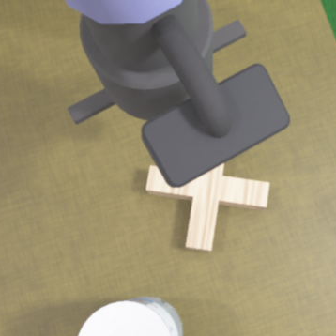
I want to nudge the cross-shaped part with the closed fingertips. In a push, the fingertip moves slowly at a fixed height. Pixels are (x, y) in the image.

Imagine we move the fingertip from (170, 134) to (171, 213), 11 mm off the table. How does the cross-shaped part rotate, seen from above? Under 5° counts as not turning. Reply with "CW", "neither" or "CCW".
CCW
